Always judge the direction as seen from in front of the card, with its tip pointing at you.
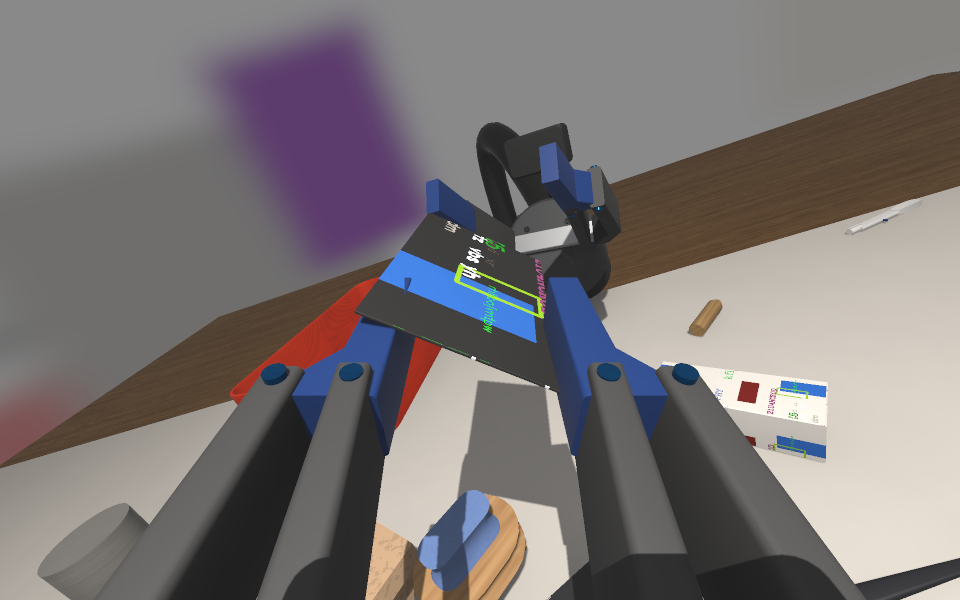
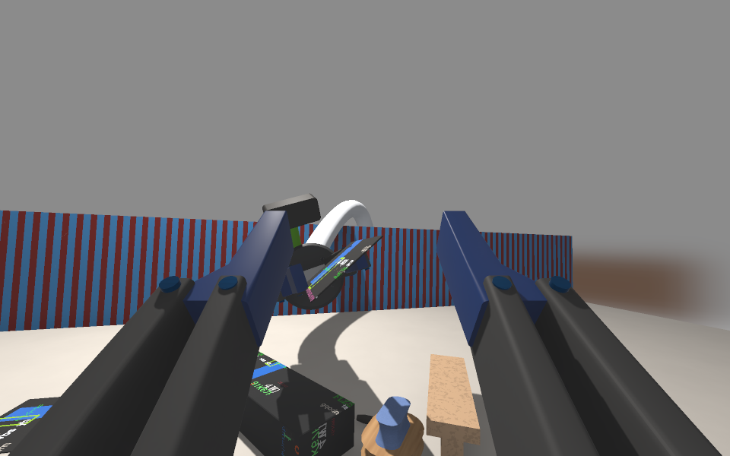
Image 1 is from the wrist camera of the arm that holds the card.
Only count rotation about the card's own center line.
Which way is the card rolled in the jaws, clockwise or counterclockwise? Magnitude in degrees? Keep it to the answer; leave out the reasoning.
Counterclockwise, 23.1 degrees
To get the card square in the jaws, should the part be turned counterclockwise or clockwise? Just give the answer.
Clockwise
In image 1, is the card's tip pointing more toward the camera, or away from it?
Away
